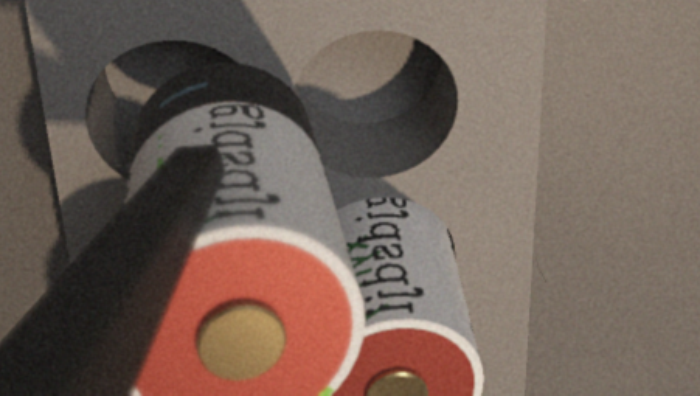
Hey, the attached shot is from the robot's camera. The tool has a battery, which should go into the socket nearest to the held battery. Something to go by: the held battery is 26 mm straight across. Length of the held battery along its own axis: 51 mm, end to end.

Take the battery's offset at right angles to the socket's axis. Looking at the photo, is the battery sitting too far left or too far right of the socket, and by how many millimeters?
Too far right, 7.3 mm
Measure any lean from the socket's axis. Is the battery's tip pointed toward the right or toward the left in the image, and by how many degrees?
Toward the left, 4°
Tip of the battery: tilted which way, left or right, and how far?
4° to the left
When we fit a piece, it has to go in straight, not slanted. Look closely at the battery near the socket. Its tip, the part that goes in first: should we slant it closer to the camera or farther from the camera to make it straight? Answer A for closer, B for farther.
A
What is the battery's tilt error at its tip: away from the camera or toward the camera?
The tip is off by 7° away from the camera.
